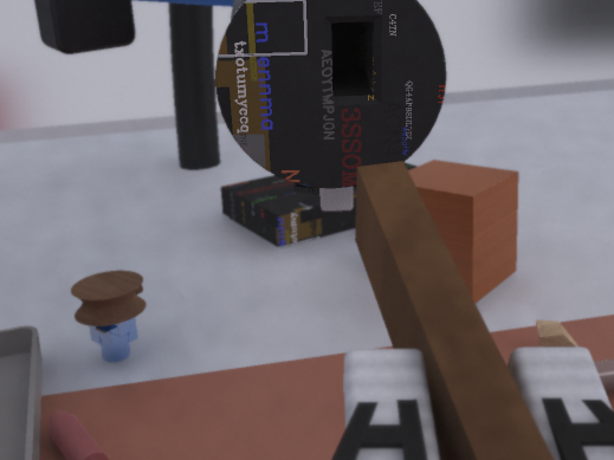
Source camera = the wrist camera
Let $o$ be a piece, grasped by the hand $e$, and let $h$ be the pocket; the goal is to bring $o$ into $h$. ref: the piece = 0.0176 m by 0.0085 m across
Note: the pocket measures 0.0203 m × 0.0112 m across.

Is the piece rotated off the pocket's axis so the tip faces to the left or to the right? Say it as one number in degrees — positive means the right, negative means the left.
-6
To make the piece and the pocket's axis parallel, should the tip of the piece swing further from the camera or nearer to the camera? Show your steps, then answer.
Tip at (377,200)
50 mm back along its center line: (479,441)
If it were straight, that would be at (419,377)
The difference has a component of 89.4 px further from the camera
At about 6.41 px/mm, that's 89.4 / 6.41 = 13.9 mm
Its back end leans asin(13.9 / 50) = 16° that way, so its tip points nearer to the camera
Answer: Further
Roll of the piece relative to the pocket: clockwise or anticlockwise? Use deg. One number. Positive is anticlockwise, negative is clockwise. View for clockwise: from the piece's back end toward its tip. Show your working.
Across its tip, its midline runs from (355,203) to (399,197)
Matched to the pocket, that would run from (355,203) to (399,198)
So it's rolled about 1° anticlockwise
Answer: +1
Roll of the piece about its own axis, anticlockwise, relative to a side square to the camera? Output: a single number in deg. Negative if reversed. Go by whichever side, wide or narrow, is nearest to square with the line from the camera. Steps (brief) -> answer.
Across its tip, its midline runs from (355,203) to (399,197)
Square to the camera, that would run from (356,209) to (398,192)
So it's rolled about 20° clockwise
Answer: -20
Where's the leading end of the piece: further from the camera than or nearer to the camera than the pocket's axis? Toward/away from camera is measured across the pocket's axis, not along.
Further
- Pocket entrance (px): (353,61)
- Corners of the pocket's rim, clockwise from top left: (331,24), (374,22), (374,97), (333,98)
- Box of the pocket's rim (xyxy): [331, 22, 374, 98]
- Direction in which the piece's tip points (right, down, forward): [-0.18, -0.57, 0.80]
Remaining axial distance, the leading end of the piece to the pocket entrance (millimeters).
Can't tell exactly from nearly end-on: about 61 to 80 mm. A look from the side would settle it.
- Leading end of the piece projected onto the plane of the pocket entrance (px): (353,100)
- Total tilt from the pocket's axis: 17°
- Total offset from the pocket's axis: 10.9 mm
